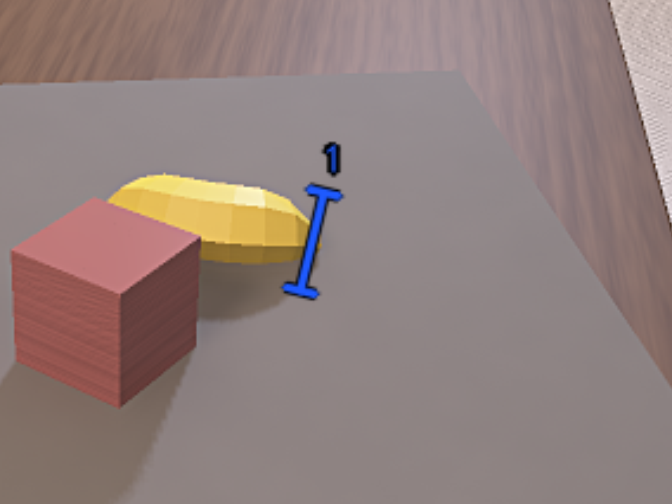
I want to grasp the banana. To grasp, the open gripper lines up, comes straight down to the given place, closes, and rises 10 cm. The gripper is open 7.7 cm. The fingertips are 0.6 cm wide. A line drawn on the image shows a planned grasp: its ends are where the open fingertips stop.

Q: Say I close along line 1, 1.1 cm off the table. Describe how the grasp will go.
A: A finger catches its edge, and pushes it aside.
